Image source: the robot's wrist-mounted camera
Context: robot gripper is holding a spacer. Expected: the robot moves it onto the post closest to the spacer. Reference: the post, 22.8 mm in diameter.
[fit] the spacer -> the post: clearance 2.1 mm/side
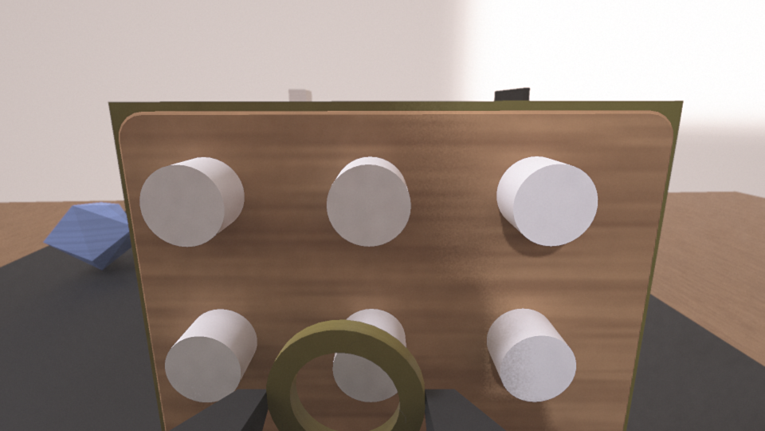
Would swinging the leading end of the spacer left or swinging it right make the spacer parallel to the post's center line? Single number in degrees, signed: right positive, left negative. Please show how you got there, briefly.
Leading end at [347, 388]
10 mm back along its center line: [340, 416]
If it were straight, that would be at [344, 416]
The difference has a component of 4.2 px left
At about 4.32 px/mm, that's 4.2 / 4.32 = 1.0 mm
Its rear end leans asin(1.0 / 10) = 6° that way, so its leading end points right
Final answer: -6

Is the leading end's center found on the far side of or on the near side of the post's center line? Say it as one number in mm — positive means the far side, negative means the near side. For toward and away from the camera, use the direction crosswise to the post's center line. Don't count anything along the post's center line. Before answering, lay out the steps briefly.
Leading end at [347, 388], post at [370, 369]
Gap along the axis ≈ 18.2 mm
Pushed straight on, it lands at [352, 348]
Its miss has a component of 20.0 px to the near side
Scale that way ≈ 2.94 px/mm
Offset = 20.0 / 2.94 = 6.8 mm
Final answer: -6.8

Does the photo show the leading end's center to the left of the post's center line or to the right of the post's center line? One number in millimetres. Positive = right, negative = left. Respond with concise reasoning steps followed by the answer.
Leading end at [347, 388], post at [370, 369]
Gap along the axis ≈ 18.2 mm
Pushed straight on, it lands at [352, 348]
Its miss has a component of 19.4 px left
Scale that way ≈ 3.34 px/mm
Offset = 19.4 / 3.34 = 5.8 mm
Final answer: -5.8

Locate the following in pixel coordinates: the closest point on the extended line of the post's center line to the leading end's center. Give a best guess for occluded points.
[368, 412]

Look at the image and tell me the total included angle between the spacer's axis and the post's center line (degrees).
6 degrees
